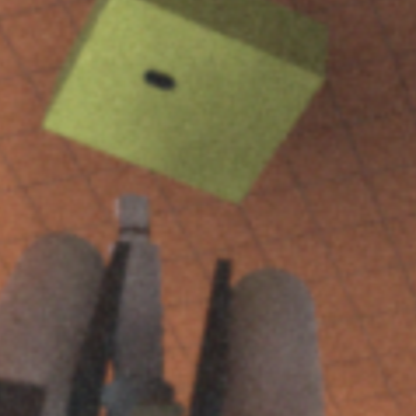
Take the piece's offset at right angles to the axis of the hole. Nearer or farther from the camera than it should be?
farther

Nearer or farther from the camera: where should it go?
nearer

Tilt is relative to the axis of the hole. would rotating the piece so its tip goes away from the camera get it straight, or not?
yes

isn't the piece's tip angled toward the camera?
yes

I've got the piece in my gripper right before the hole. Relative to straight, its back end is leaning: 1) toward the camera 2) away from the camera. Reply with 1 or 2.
2

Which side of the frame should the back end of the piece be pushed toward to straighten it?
Left

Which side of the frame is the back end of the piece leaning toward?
Right
